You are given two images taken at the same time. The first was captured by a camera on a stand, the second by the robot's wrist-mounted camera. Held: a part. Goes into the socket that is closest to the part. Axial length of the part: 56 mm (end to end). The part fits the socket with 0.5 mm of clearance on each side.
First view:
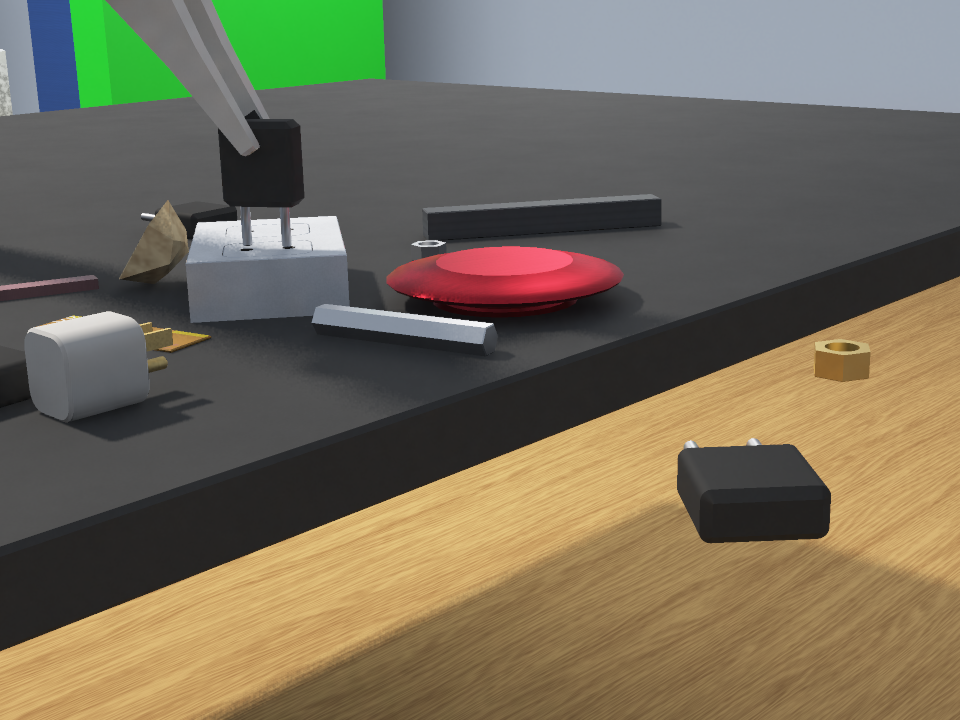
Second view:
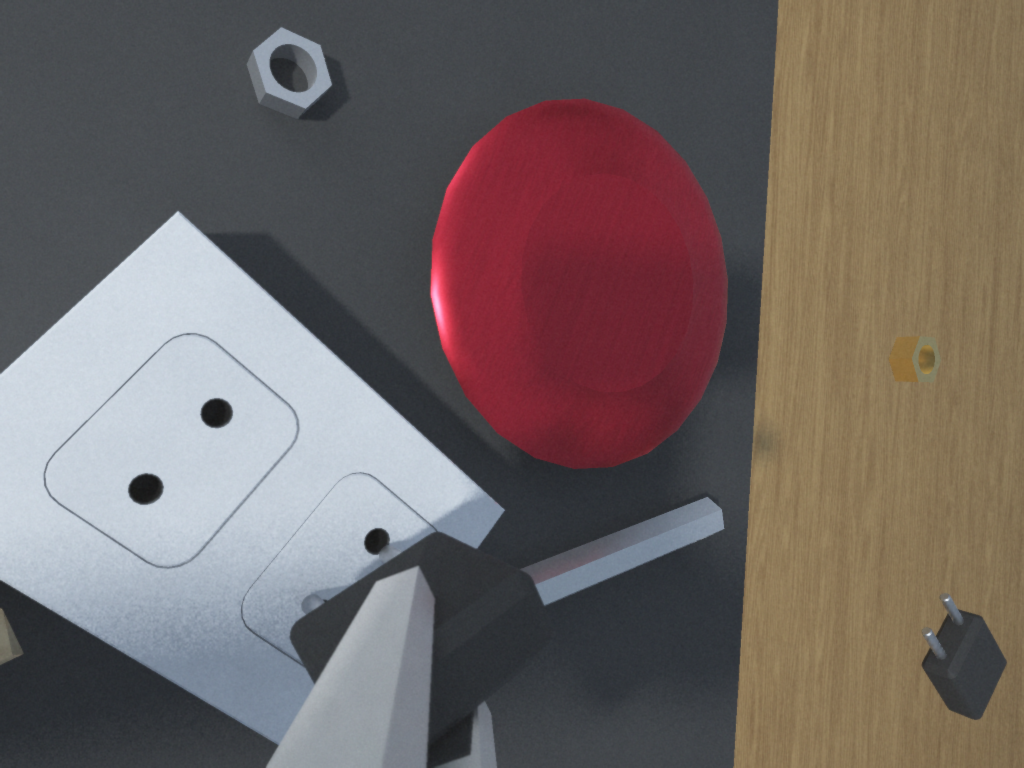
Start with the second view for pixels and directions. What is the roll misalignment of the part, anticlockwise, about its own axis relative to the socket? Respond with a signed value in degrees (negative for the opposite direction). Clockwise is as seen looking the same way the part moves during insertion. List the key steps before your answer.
Across its leading end, its midline runs from (302, 609) to (395, 549)
Matched to the socket, that would run from (314, 623) to (384, 534)
So it's rolled about 22° clockwise
Answer: -22
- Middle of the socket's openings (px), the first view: (267, 248)
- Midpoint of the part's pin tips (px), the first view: (267, 245)
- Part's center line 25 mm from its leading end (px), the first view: (263, 190)
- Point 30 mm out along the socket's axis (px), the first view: (263, 182)
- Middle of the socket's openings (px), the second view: (349, 576)
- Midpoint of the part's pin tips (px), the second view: (350, 578)
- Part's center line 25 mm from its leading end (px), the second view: (391, 612)
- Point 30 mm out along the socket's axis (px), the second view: (399, 618)
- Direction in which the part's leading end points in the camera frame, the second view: [-0.51, -0.02, 0.86]
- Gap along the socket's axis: 1.2 mm
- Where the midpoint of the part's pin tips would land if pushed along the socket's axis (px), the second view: (348, 576)
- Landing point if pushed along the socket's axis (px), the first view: (267, 248)
